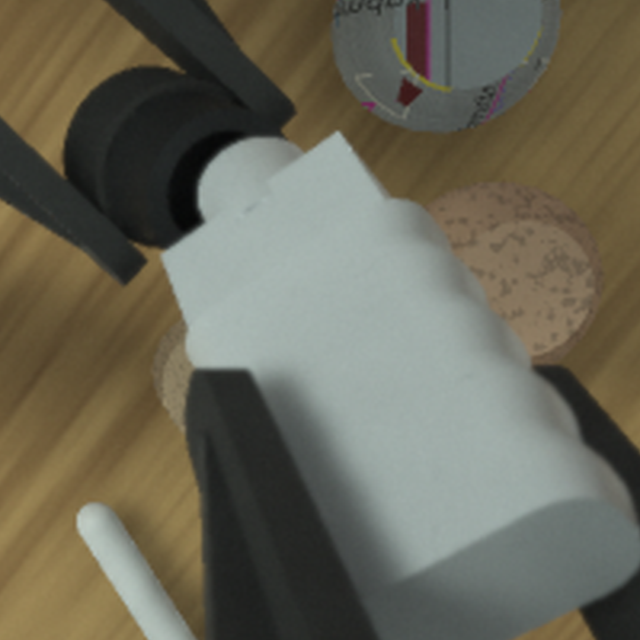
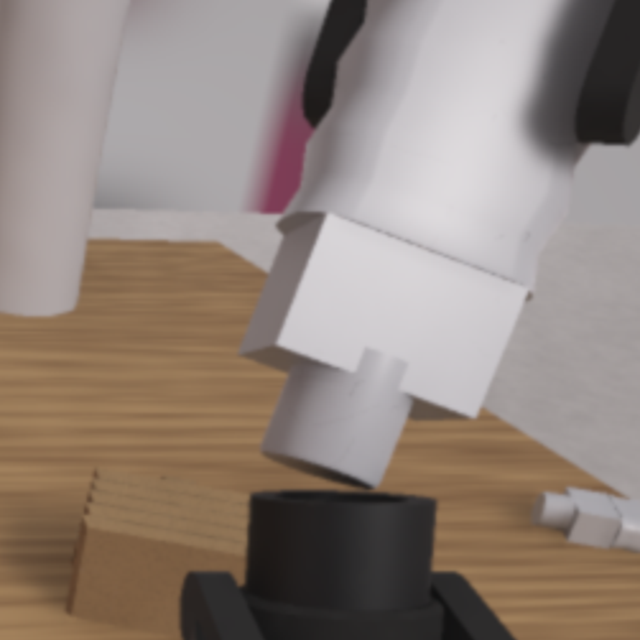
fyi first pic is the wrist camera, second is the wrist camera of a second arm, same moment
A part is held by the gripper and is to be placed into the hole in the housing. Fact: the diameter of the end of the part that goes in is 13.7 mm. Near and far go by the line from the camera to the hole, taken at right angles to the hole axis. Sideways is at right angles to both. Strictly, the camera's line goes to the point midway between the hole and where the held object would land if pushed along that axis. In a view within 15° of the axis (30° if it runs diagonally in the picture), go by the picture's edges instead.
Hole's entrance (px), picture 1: (221, 187)
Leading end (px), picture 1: (253, 185)
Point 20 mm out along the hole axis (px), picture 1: (310, 231)
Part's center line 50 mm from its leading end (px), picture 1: (396, 458)
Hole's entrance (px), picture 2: (340, 496)
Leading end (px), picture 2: (316, 470)
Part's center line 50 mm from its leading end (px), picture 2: (488, 40)
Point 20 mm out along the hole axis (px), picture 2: (352, 317)
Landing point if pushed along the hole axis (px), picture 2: (314, 495)
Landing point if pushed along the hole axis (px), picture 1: (241, 179)
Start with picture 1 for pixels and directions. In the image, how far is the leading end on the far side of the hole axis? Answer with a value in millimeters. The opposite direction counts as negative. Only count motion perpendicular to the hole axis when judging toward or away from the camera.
1.9
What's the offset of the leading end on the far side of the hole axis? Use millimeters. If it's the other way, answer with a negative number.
1.9
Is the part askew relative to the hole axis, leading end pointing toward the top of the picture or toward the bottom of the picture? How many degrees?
Up, 19.4 degrees
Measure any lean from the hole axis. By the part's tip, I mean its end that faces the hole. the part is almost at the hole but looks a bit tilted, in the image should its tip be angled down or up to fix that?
its tip should be angled down.
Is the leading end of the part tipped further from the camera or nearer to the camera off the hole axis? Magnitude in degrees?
Further, 4.2 degrees
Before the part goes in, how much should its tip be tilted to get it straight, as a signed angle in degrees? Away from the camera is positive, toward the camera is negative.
-4.2°
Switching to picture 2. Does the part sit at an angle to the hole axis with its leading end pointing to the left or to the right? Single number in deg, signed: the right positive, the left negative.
-17.0
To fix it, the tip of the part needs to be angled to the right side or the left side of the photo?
It needs to be angled to the right side.
